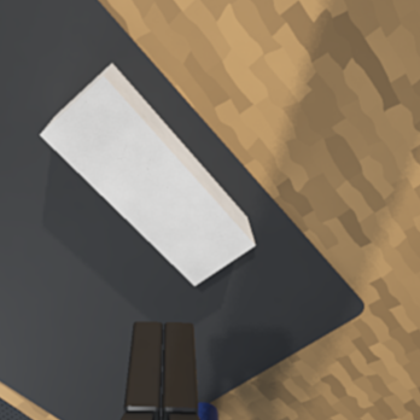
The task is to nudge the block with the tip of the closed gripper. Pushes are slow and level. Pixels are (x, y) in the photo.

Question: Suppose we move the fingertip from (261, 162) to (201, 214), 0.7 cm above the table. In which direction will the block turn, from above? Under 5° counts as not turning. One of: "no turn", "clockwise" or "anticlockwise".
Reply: clockwise
